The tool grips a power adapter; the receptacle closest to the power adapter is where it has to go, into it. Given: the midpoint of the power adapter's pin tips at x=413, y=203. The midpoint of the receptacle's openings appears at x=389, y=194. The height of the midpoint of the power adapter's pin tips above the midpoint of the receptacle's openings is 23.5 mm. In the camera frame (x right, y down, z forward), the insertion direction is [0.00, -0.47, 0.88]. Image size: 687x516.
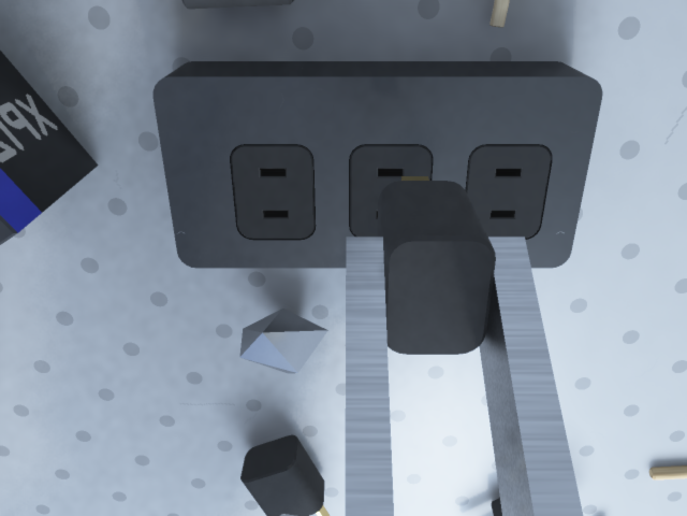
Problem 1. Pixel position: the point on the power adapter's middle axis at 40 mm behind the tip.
x=434, y=285
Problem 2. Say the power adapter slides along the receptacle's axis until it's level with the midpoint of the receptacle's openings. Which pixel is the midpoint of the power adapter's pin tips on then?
x=405, y=171
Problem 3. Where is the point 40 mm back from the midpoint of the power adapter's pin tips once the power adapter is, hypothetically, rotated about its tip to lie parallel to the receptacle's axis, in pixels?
x=434, y=285
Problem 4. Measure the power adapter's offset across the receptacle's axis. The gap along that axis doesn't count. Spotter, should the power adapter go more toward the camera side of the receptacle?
No
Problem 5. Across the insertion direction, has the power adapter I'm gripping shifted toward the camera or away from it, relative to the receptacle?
It has shifted toward the camera.
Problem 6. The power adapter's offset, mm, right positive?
5.4 mm
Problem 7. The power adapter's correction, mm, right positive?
-5.4 mm
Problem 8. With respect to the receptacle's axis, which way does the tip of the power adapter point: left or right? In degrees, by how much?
0°
